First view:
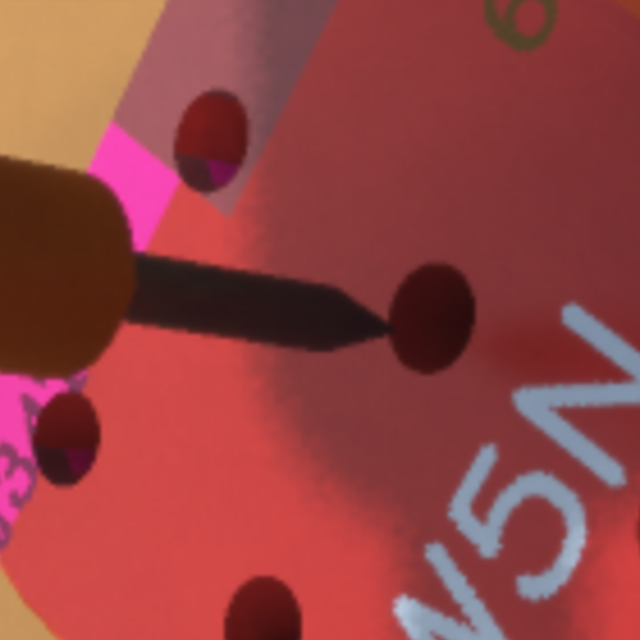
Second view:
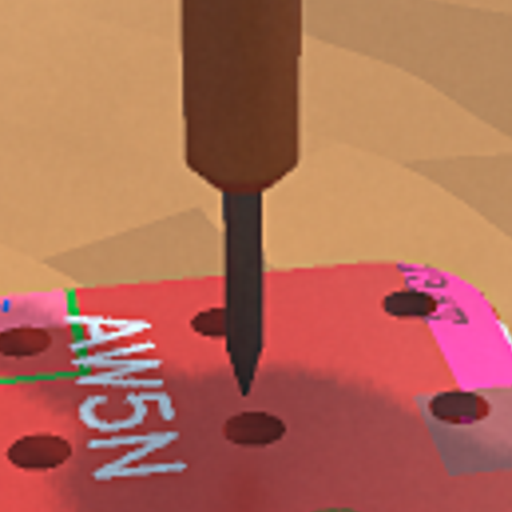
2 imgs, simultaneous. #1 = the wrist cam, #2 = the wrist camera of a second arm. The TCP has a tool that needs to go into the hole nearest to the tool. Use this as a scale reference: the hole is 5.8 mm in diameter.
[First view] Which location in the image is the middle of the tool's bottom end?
[391, 330]
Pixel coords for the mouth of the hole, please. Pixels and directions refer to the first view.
[431, 318]
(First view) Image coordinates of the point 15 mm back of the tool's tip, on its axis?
[186, 296]
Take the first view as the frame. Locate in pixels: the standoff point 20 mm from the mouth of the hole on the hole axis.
[162, 274]
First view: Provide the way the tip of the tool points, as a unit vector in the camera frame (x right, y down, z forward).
[0.75, 0.01, 0.66]
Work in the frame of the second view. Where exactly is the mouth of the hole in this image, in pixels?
[253, 429]
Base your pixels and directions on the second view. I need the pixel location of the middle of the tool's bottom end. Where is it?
[244, 395]
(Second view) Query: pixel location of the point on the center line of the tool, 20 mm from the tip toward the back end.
[242, 192]
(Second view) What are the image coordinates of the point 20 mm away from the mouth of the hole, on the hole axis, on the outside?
[249, 231]
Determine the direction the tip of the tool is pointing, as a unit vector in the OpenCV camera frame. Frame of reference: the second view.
[-0.03, 0.79, 0.62]
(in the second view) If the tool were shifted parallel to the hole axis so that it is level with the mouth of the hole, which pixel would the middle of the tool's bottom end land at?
[245, 425]
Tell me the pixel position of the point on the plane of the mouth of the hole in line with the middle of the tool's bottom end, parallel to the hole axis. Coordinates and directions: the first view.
[431, 336]
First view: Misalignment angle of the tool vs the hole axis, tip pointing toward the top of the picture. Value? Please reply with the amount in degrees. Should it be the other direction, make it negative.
0
